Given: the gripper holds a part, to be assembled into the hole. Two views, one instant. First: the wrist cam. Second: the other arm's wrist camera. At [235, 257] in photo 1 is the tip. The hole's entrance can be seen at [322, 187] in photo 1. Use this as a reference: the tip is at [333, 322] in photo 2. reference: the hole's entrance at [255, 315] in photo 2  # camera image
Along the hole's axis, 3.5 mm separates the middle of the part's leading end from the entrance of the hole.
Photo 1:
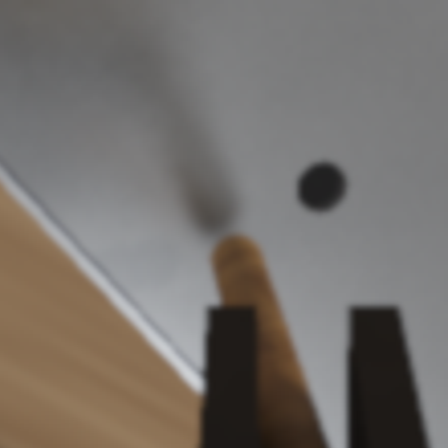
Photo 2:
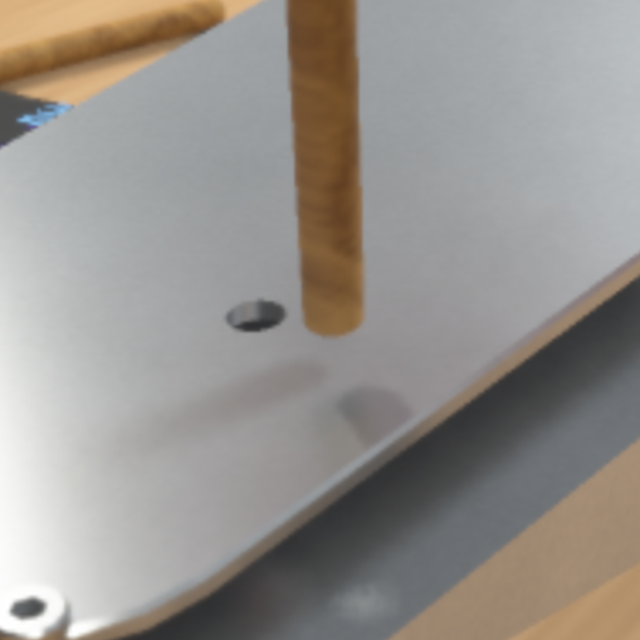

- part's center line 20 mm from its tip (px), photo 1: [262, 345]
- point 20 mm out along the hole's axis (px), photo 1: [404, 264]
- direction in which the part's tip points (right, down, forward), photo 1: [-0.10, -0.23, 0.97]
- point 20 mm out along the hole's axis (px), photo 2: [236, 73]
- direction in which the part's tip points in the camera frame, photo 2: [0.16, 0.65, 0.75]
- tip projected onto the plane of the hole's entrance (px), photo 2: [336, 363]
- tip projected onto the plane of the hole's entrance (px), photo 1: [225, 243]

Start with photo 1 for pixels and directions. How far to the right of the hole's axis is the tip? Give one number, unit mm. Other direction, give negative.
-8.9

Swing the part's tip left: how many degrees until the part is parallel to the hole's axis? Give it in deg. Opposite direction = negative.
10

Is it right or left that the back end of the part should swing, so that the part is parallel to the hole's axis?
right

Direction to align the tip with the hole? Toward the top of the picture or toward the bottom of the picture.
up

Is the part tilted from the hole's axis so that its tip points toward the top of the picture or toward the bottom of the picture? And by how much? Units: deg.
1° down

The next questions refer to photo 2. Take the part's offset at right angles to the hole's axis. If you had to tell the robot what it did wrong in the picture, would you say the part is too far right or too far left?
I'd say it's too far right.

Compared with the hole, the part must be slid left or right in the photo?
Left
